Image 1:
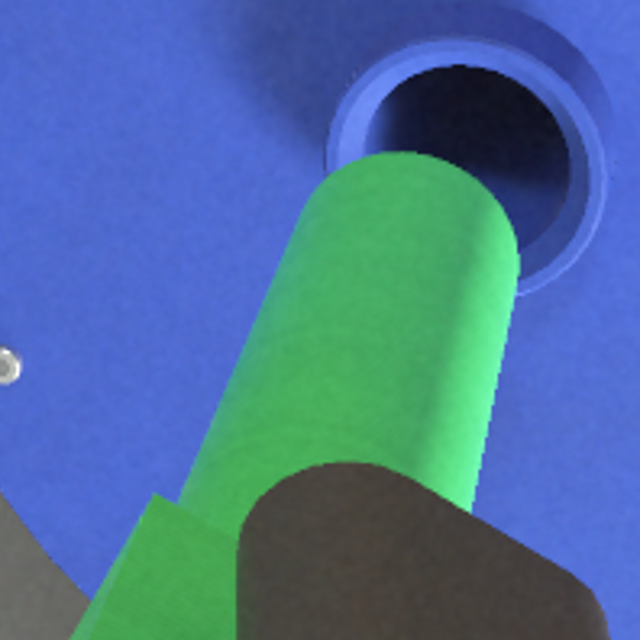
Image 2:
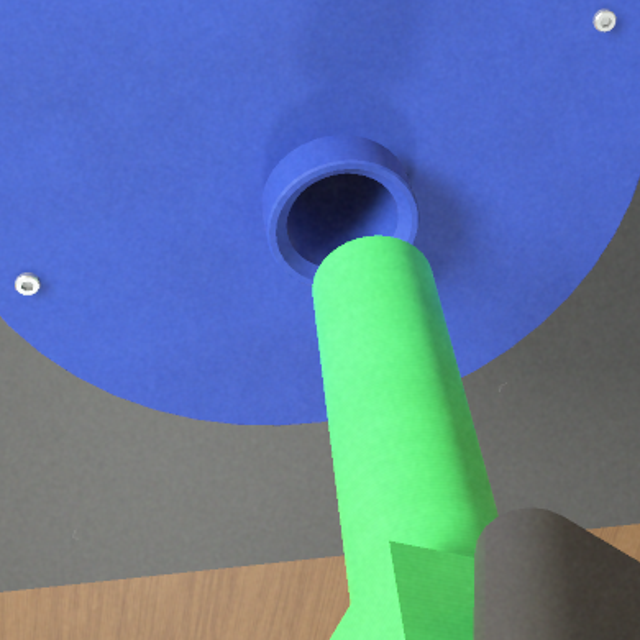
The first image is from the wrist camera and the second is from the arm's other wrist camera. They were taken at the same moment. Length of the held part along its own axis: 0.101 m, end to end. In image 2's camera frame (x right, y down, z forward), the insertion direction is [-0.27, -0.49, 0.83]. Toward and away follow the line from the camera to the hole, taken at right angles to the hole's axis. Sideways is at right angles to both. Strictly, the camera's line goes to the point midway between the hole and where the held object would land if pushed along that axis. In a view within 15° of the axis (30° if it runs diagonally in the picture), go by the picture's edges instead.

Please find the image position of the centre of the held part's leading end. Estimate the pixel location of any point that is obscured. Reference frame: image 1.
x=408, y=247

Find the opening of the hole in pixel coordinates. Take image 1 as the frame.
x=462, y=171

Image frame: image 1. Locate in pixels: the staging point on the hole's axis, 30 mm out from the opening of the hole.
x=399, y=317

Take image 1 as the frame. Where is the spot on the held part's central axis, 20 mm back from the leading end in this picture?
x=374, y=357

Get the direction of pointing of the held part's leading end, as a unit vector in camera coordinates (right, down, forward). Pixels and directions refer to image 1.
[0.17, -0.23, 0.96]

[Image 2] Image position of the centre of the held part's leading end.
x=371, y=278

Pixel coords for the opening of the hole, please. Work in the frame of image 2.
x=344, y=228

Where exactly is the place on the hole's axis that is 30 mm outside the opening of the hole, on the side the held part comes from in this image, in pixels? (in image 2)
x=375, y=335

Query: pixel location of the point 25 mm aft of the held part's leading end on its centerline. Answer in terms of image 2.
x=391, y=380

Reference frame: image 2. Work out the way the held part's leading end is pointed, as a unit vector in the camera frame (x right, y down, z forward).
[-0.21, -0.49, 0.85]

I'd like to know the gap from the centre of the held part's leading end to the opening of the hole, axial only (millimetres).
16.3

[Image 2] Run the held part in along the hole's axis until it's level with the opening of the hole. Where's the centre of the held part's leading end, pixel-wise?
x=355, y=224

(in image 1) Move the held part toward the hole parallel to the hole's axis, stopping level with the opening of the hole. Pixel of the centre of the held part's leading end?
x=441, y=173

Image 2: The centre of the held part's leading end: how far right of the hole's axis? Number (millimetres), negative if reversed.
1.9

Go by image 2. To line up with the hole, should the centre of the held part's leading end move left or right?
Left

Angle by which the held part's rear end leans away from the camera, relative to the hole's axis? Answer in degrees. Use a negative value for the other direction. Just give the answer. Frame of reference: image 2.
-0.7

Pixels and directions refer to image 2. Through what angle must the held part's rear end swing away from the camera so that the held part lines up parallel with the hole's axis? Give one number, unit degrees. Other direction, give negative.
0.7

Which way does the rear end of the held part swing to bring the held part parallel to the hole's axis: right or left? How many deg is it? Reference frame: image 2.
3.2° right

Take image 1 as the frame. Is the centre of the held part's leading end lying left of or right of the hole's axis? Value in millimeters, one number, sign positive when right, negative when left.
-1.6
